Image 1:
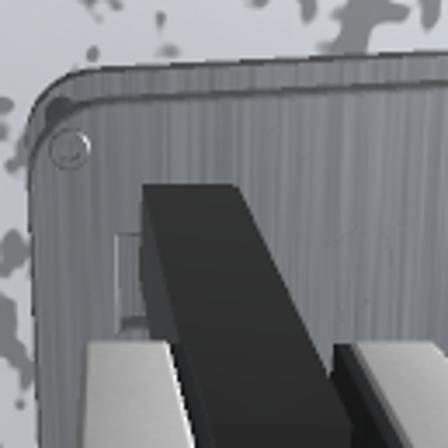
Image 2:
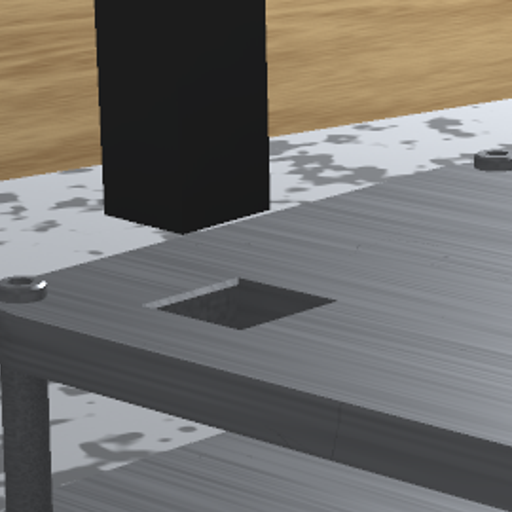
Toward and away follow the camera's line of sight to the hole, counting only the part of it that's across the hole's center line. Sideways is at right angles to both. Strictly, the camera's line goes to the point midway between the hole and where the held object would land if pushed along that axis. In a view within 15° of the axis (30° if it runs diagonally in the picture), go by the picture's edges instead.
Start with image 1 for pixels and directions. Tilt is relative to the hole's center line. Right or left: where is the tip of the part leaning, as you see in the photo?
right
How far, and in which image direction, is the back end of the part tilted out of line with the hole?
2° to the left
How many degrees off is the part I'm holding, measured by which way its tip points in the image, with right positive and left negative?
2°
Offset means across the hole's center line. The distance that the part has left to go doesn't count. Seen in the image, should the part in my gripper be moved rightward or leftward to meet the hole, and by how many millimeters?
Leftward, 5.0 mm
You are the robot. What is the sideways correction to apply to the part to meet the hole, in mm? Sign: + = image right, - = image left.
-5.0 mm
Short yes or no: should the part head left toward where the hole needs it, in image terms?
Yes
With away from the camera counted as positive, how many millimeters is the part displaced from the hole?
-7.9 mm
